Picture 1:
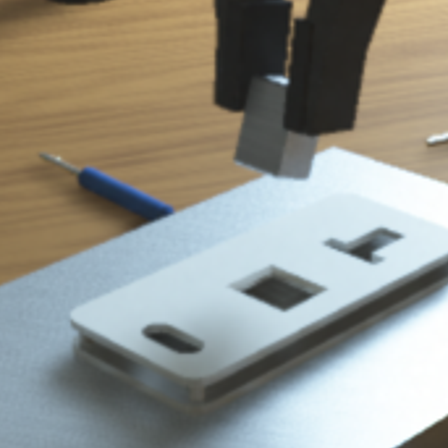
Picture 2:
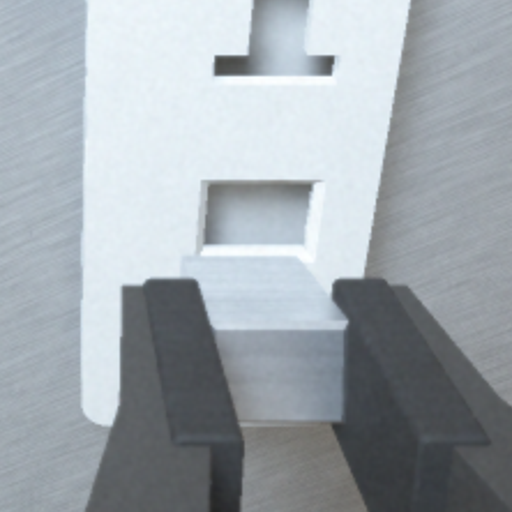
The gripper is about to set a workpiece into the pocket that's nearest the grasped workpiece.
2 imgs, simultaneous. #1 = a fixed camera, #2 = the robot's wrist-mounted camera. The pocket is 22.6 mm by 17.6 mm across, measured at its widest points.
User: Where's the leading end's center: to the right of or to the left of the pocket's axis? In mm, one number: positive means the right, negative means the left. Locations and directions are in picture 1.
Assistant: -1.6

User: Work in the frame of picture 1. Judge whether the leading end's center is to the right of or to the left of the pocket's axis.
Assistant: Left

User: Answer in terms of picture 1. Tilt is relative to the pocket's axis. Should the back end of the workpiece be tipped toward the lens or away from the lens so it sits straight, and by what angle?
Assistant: Toward the lens, 14°

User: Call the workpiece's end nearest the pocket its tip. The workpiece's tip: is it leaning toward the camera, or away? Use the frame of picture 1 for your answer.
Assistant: toward

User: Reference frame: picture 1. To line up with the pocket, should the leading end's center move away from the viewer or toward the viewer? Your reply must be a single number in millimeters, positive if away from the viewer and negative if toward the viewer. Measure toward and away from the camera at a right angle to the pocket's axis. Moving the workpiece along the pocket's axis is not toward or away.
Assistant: -15.2

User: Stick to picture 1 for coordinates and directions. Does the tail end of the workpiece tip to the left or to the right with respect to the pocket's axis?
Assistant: Right

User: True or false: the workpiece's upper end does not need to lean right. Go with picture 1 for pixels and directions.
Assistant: true
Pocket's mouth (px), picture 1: [277, 287]
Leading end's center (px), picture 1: [270, 172]
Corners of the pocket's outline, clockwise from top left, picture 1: [234, 285], [271, 268], [321, 289], [283, 308]
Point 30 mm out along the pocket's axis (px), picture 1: [276, 203]
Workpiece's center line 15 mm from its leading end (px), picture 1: [280, 128]
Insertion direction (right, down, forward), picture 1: [0.03, 0.95, 0.31]
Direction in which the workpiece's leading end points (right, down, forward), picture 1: [-0.22, 0.97, 0.08]
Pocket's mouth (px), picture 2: [259, 222]
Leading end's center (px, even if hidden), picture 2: [236, 295]
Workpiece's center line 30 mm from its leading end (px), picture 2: [278, 374]
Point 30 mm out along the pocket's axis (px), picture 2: [292, 321]
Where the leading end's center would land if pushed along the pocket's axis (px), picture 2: [207, 184]
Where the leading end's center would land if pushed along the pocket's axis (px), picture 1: [272, 266]
